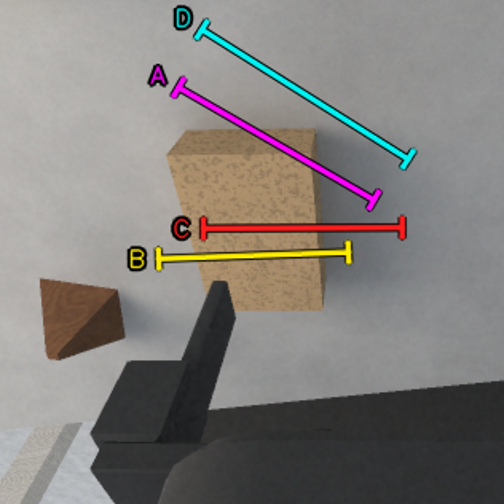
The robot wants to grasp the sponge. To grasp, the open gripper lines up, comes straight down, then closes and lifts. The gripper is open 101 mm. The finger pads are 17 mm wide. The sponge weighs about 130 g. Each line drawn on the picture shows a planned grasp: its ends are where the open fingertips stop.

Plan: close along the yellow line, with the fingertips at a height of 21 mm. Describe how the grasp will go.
It's held firmly, and lifts cleanly.
